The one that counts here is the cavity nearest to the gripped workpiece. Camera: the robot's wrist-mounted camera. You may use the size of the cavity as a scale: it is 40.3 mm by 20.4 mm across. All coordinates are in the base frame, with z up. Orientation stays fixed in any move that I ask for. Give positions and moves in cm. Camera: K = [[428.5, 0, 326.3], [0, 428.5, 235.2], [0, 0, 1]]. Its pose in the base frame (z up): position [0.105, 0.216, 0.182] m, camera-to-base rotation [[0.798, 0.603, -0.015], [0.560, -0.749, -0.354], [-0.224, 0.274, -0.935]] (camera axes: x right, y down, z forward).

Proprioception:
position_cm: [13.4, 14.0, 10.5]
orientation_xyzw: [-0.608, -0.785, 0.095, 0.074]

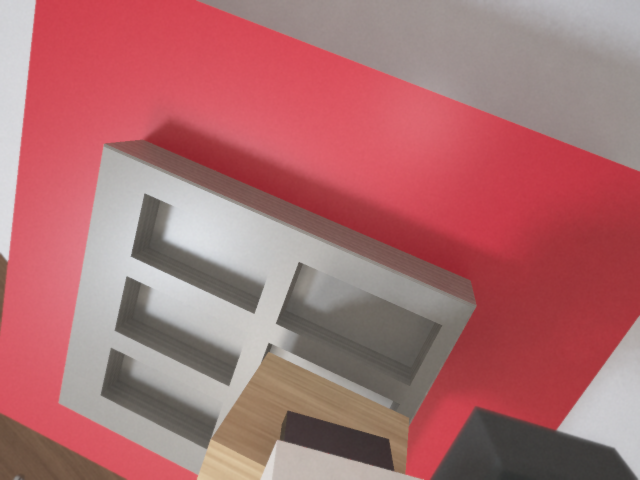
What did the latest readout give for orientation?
[-0.608, -0.785, 0.095, 0.074]
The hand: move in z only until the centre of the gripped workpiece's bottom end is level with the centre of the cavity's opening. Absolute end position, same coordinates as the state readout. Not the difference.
[13.4, 14.0, 9.6]
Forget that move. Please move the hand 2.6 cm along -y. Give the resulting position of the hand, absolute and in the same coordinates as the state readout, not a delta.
[13.4, 11.4, 10.5]
